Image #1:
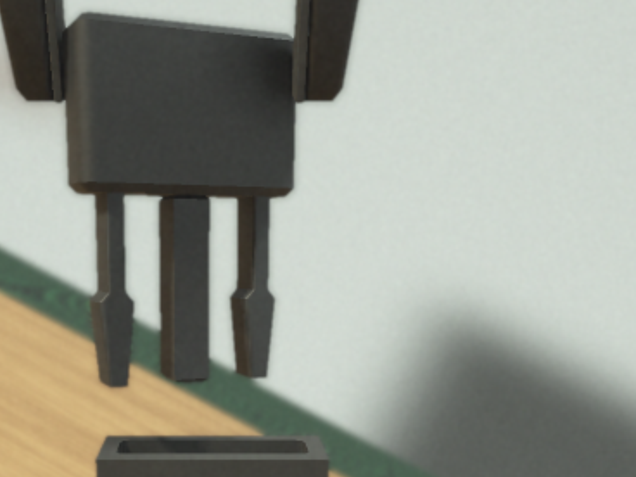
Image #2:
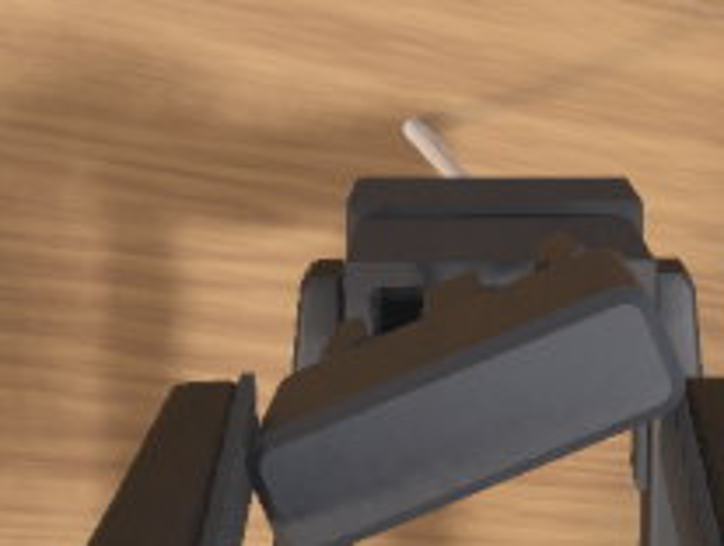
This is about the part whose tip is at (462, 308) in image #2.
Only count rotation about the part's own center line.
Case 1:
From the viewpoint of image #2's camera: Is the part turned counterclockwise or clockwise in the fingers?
counterclockwise

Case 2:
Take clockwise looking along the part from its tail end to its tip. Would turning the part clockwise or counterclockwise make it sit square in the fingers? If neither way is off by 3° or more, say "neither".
clockwise
